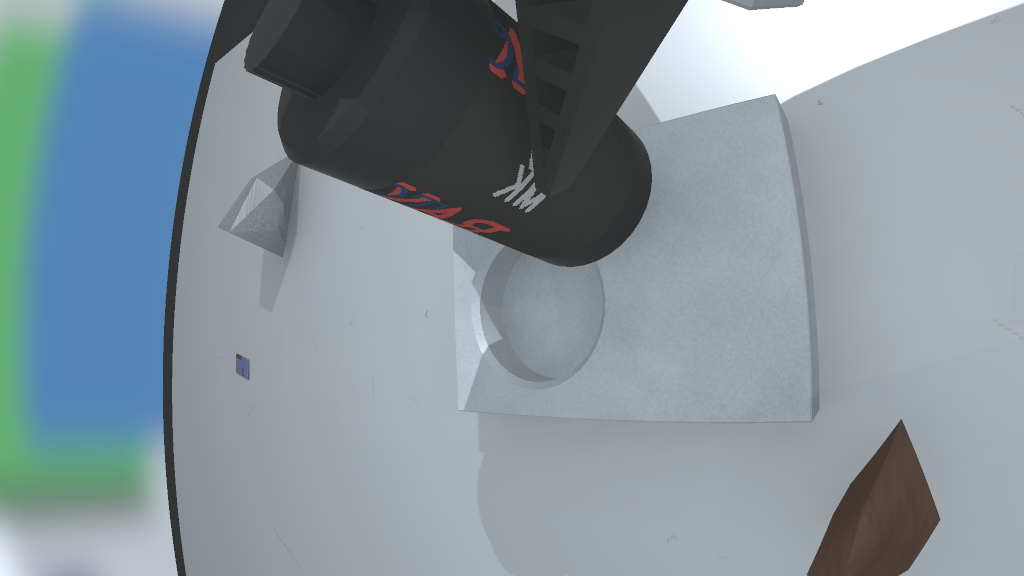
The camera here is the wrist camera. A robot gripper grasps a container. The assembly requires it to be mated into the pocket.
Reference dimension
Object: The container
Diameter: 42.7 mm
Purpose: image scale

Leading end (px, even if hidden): (582, 191)
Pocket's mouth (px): (531, 305)
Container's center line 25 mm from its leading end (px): (527, 155)
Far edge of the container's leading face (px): (527, 185)
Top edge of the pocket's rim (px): (547, 229)
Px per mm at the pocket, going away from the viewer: 2.7
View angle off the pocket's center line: 37 degrees
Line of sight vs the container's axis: 38 degrees
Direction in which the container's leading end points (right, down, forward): [0.61, 0.19, 0.77]
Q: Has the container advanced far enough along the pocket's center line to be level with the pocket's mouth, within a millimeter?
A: No
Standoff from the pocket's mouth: 8 mm
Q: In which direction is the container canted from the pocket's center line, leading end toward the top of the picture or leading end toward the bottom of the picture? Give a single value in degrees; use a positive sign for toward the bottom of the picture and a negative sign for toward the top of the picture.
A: 8
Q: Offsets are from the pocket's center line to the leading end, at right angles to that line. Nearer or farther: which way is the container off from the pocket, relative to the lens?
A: Nearer
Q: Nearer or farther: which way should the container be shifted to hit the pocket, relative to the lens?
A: Farther
